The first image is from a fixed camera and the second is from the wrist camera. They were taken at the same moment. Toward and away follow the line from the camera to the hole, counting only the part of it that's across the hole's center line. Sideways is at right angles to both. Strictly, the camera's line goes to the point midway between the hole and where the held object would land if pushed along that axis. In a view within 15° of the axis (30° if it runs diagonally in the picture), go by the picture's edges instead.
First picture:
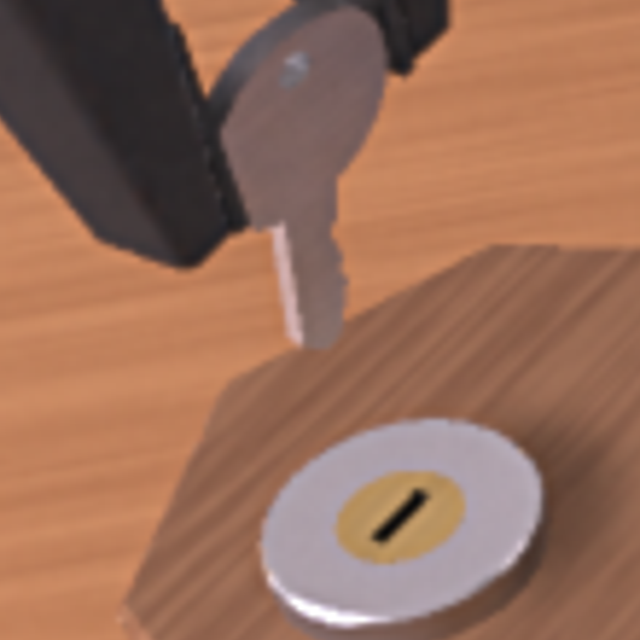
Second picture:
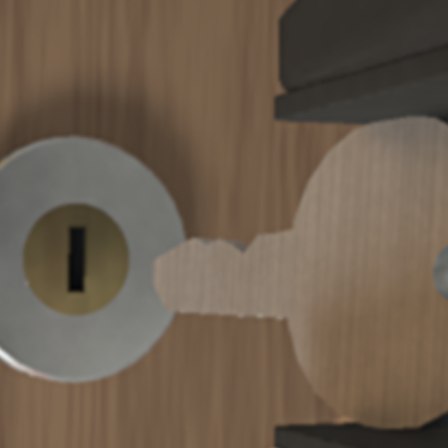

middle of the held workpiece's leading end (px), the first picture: (325, 338)
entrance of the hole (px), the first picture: (400, 516)
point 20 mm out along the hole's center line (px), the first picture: (354, 383)
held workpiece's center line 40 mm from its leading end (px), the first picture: (283, 65)
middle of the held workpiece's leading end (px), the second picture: (161, 272)
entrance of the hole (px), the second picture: (76, 259)
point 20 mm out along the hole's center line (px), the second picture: (134, 257)
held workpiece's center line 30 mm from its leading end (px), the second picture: (369, 272)
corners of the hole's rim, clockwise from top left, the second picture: (68, 225), (86, 226), (84, 292), (67, 292)
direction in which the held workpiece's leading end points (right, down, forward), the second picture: [-0.46, 0.00, 0.89]
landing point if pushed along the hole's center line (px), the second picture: (75, 272)
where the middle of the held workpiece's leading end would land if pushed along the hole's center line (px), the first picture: (390, 526)
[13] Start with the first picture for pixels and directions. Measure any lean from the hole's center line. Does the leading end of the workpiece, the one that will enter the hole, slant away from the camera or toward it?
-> away
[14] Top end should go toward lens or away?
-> away
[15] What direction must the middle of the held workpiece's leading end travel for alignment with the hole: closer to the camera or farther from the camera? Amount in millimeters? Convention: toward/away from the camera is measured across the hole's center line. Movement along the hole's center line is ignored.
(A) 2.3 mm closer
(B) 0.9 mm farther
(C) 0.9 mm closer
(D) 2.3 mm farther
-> B
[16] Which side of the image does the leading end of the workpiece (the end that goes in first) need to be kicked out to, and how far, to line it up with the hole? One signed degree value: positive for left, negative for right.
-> -6°
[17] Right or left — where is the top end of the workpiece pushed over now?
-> It is pushed over to the right.
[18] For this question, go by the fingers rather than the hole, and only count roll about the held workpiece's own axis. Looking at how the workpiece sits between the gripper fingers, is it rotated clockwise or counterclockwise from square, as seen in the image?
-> Clockwise
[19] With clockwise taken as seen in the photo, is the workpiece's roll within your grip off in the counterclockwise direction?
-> No
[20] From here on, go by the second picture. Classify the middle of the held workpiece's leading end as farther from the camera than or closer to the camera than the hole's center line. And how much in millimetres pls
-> closer, 0.1 mm
